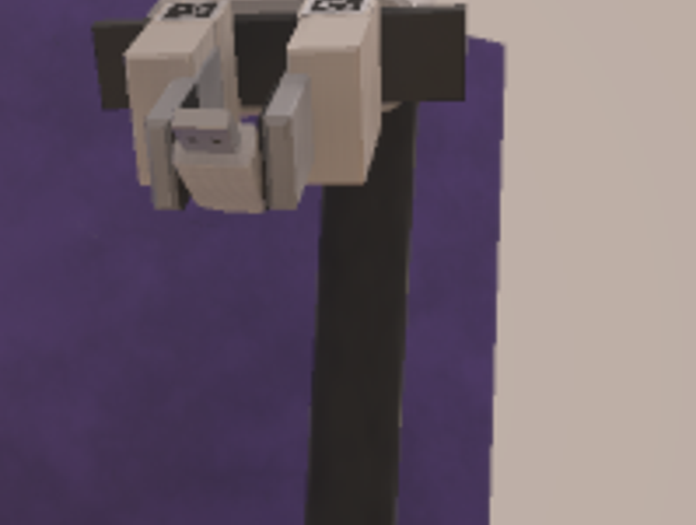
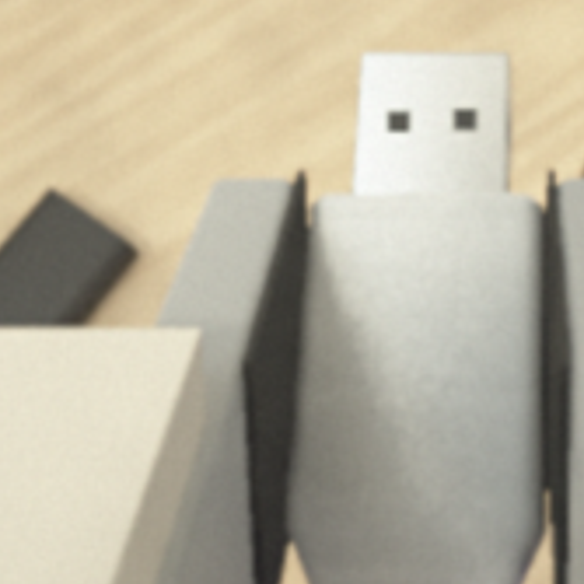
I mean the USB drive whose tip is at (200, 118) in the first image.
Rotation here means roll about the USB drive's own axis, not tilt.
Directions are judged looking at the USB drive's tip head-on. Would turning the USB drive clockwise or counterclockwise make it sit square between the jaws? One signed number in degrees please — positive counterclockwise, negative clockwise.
5

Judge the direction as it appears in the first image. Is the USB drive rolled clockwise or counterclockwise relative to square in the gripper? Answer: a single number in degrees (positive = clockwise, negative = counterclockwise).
5

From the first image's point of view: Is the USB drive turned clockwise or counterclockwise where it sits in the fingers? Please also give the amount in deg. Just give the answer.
5° clockwise
